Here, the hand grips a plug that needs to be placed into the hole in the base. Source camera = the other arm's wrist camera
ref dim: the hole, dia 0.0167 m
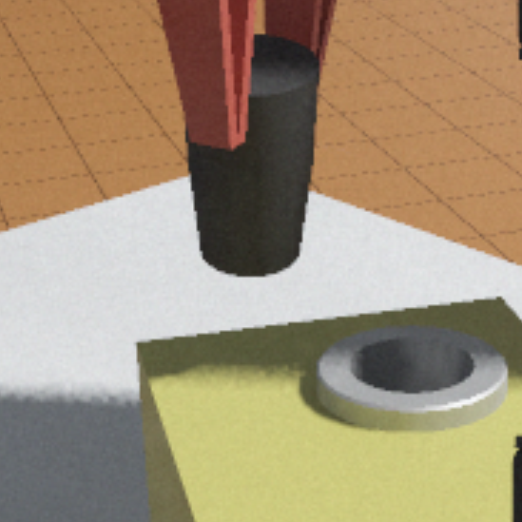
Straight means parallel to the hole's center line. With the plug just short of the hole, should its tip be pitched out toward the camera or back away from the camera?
Out toward the camera

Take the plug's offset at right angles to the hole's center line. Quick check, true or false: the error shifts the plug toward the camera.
False

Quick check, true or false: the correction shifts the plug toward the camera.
True

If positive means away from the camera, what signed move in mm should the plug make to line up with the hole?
-8.8 mm

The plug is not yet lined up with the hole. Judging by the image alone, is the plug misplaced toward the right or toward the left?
Toward the left

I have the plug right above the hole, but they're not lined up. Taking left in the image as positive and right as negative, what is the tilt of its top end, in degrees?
-3°
